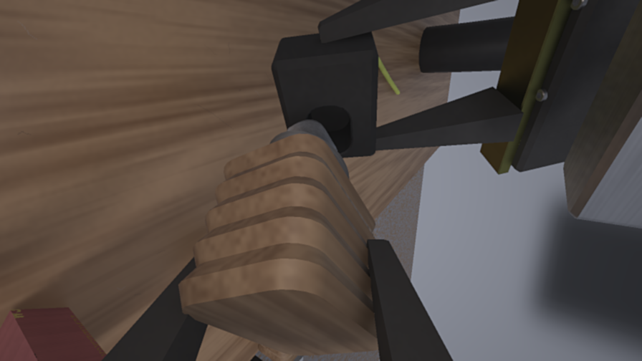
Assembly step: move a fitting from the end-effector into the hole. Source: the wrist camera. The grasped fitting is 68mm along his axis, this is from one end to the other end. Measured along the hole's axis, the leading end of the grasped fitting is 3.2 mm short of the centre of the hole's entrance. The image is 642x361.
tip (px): (312, 140)
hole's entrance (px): (329, 133)
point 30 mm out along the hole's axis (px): (329, 189)
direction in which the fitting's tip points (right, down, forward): [0.03, -0.73, 0.68]
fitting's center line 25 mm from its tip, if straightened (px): (308, 187)

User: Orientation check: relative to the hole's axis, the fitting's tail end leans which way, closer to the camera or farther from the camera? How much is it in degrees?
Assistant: 0 degrees

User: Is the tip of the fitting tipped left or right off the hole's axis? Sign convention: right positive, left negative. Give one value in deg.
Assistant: 0

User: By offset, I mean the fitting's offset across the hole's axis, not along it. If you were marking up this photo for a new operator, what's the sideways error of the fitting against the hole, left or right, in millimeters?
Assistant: Left, 6.8 mm

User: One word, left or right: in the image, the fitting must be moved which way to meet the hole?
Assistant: right

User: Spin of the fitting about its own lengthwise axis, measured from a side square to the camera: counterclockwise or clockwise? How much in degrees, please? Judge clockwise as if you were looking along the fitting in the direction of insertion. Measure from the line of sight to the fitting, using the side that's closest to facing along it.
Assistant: 32 degrees counterclockwise

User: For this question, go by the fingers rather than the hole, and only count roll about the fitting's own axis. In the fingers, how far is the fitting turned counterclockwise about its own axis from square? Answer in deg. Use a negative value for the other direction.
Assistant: 25

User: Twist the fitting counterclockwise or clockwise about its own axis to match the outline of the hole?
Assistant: clockwise

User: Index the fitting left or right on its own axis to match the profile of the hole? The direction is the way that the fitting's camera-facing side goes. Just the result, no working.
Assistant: right

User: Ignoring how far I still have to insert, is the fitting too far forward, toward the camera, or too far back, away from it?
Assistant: It's too far back.
